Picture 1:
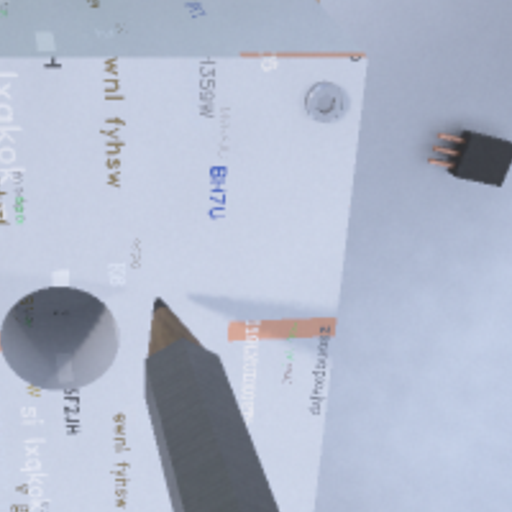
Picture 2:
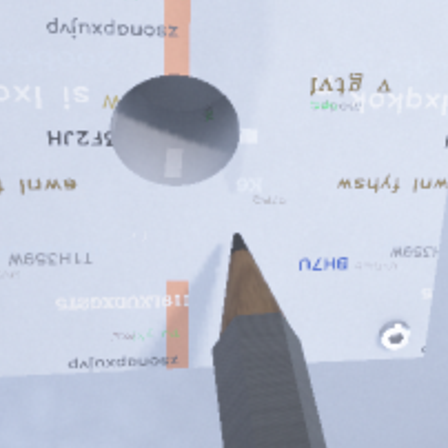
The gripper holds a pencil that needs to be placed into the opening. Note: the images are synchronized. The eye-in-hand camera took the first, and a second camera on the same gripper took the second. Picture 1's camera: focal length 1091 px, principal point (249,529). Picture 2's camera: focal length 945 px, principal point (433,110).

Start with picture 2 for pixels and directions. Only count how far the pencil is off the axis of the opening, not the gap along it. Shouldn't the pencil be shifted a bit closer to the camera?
Yes

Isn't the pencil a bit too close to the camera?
No

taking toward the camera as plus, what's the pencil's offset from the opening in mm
-13.6 mm

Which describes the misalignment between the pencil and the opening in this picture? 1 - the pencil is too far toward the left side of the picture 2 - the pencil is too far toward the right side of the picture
2

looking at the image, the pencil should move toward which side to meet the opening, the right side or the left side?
the left side

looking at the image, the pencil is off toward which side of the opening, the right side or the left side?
the right side

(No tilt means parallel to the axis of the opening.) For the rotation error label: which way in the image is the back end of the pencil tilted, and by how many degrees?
Right, 5°

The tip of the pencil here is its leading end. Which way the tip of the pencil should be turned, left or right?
It should be turned to the right.

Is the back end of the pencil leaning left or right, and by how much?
Right, 5°
